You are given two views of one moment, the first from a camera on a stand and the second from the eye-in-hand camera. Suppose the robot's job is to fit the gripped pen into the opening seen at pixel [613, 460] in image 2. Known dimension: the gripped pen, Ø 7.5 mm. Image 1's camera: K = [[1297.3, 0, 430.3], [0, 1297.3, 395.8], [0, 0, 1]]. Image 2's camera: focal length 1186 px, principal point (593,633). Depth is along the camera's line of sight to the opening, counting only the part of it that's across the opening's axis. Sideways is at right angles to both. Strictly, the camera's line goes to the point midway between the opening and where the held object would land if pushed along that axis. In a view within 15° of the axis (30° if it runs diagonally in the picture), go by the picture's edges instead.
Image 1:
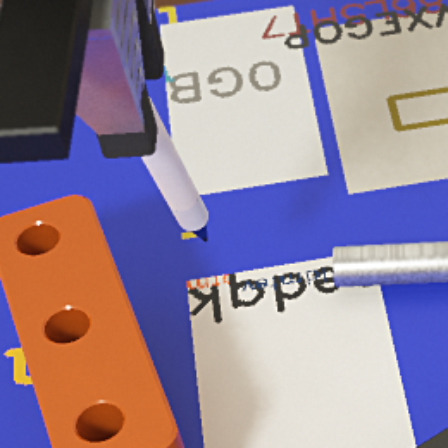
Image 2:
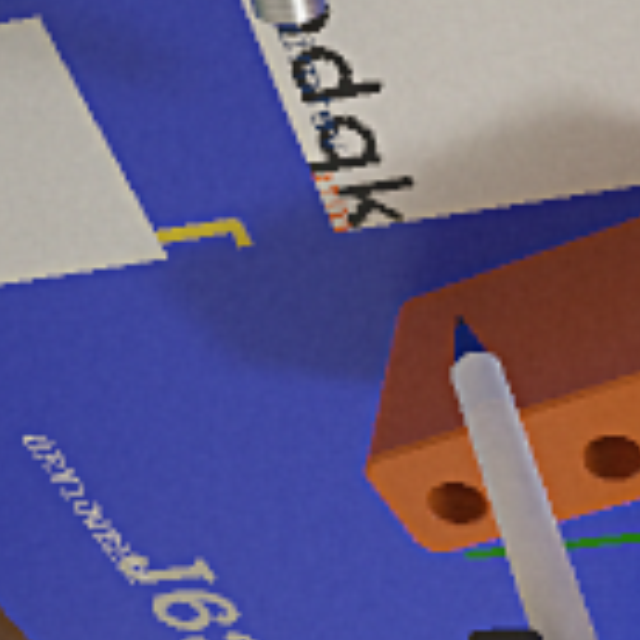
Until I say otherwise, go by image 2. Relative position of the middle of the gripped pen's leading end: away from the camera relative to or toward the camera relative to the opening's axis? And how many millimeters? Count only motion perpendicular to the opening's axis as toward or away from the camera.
Toward, 28.8 mm

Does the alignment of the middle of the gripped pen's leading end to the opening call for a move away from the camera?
Yes

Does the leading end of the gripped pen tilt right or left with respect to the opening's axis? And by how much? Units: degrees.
Left, 18°

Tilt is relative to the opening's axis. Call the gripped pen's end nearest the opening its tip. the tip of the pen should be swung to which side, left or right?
right

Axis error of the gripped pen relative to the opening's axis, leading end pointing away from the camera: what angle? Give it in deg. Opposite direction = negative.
0

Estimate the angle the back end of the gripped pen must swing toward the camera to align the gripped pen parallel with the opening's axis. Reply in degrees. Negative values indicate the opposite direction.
0

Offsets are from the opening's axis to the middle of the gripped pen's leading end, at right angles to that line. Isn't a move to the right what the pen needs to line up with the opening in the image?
Yes

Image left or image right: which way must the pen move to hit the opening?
Image right

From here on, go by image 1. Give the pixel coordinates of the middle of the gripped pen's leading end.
(205,240)

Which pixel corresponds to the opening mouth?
(66,324)

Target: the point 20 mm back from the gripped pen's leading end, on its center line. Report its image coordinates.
(185,203)

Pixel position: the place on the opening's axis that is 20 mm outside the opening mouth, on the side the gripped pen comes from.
(43,268)

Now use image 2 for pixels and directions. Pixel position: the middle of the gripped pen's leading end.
(458,317)

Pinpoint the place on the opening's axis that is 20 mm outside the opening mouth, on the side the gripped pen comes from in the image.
(610,544)

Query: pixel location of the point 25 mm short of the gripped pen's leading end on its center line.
(494,427)

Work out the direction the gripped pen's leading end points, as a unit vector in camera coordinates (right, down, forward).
[-0.27, -0.78, 0.57]

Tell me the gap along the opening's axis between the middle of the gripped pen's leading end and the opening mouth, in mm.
2.3 mm

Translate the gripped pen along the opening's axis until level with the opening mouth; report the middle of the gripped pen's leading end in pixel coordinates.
(459,308)

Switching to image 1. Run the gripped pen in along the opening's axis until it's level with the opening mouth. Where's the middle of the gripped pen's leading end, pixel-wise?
(207,246)

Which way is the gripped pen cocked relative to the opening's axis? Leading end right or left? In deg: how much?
Right, 8°

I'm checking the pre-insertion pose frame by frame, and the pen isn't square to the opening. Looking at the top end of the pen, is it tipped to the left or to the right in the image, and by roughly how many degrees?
To the left, about 8°
